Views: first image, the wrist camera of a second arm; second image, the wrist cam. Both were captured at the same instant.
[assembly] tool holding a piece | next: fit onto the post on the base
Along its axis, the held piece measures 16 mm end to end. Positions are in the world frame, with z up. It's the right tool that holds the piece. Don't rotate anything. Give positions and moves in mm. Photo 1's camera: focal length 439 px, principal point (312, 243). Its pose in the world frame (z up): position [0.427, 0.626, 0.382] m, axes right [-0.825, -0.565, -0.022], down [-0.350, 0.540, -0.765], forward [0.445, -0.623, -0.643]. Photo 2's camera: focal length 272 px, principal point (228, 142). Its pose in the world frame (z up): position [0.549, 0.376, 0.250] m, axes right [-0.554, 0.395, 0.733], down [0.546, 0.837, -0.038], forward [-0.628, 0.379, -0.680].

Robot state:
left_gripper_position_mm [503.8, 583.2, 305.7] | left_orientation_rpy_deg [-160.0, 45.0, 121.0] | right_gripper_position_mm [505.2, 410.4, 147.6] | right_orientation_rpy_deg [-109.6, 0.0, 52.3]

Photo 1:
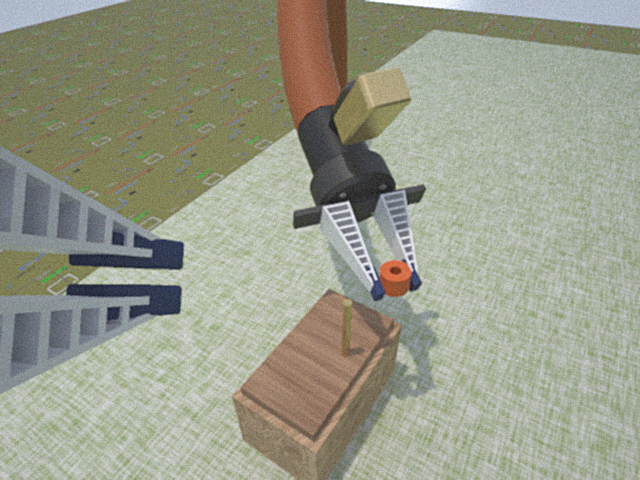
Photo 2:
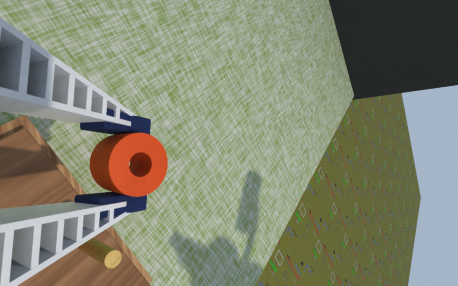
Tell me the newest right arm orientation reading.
[-109.6, 0.0, 52.3]

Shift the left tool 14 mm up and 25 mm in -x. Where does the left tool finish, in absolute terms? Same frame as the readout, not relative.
[478.8, 583.2, 319.7]
